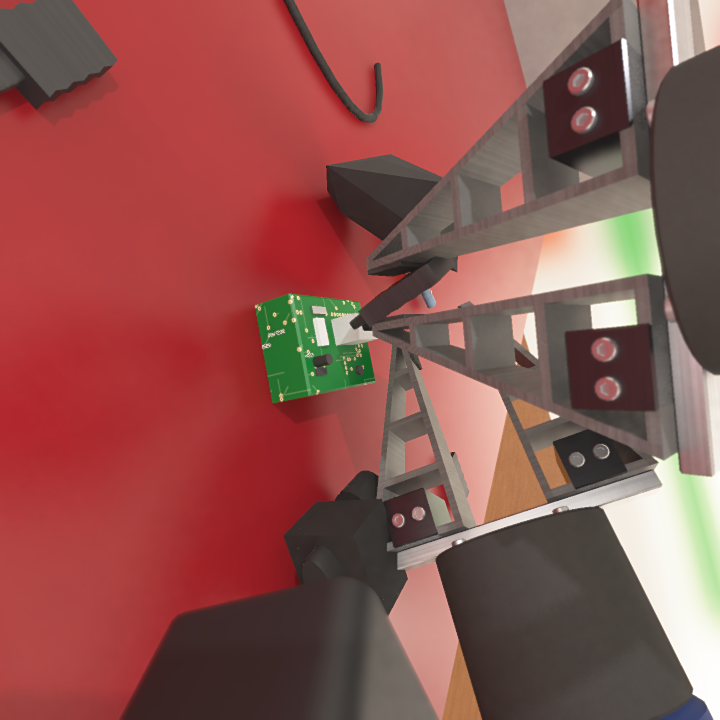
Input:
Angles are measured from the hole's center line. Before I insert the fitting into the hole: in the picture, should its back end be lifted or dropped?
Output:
Dropped
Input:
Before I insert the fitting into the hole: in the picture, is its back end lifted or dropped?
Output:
Lifted
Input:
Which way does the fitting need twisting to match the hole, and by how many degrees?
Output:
Clockwise, 23°
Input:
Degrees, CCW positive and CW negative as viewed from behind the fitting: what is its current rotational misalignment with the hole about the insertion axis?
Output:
23°
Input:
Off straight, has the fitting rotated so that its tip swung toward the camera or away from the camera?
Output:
Away from the camera
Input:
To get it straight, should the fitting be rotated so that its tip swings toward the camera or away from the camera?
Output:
Toward the camera
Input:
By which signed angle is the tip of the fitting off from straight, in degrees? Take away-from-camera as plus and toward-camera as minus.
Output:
+8°
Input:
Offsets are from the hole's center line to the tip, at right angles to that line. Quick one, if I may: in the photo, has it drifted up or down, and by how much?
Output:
Up, 2.5 mm
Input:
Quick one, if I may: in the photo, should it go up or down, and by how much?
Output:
Down, 2.5 mm
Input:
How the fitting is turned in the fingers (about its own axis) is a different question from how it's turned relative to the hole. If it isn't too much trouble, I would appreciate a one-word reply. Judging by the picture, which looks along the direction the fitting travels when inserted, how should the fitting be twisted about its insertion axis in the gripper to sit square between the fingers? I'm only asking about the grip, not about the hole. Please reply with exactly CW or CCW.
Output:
CW
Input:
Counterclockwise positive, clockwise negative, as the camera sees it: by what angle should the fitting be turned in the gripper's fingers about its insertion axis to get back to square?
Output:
-26°
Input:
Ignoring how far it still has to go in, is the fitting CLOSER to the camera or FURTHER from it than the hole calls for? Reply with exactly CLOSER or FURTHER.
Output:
CLOSER
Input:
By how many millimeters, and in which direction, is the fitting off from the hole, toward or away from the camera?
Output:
12.6 mm toward the camera
